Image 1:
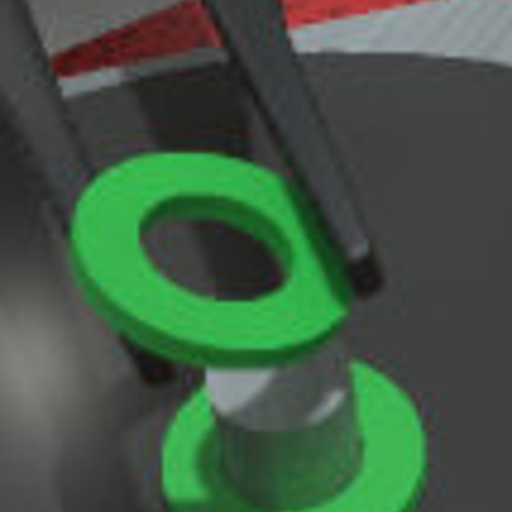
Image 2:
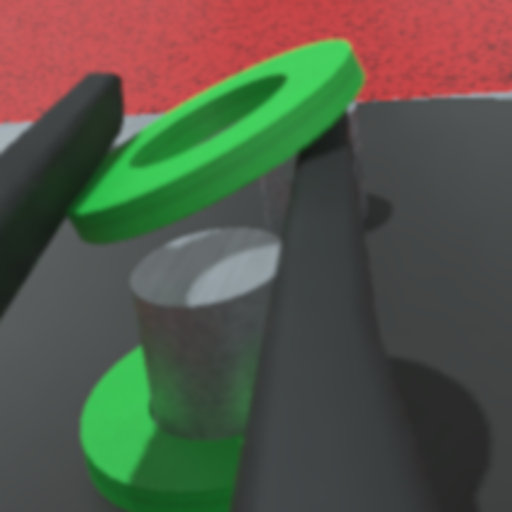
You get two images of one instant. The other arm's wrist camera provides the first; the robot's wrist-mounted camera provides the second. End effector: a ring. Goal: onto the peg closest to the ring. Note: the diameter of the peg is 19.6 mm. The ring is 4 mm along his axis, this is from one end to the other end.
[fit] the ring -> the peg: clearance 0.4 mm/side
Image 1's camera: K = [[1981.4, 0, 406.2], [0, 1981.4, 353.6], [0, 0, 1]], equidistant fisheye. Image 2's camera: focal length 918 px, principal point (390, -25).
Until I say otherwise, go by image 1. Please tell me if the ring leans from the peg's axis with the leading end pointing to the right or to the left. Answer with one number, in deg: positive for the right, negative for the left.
-21
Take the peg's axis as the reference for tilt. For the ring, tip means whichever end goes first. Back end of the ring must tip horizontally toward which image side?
Left
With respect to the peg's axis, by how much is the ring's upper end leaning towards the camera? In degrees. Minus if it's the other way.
-3
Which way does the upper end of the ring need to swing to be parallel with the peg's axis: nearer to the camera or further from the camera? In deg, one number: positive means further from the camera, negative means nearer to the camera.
-3
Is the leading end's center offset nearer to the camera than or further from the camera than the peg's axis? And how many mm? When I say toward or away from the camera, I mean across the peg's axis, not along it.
Further, 5 mm
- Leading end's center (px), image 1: (210, 269)
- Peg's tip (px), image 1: (278, 373)
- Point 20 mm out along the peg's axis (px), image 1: (261, 272)
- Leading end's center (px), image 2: (225, 148)
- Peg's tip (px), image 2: (209, 263)
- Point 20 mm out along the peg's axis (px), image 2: (186, 114)
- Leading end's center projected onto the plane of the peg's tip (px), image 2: (245, 282)
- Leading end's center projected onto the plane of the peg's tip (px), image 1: (227, 356)
